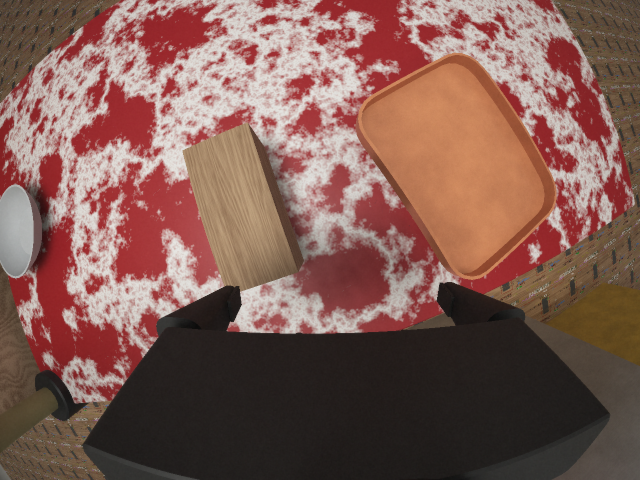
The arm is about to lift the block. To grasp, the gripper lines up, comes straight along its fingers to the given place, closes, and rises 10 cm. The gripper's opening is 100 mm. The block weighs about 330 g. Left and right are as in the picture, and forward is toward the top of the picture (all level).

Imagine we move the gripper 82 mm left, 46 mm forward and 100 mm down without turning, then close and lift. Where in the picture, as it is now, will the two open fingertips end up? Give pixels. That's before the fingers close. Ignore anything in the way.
(182, 214) and (293, 211)

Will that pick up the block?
Yes.
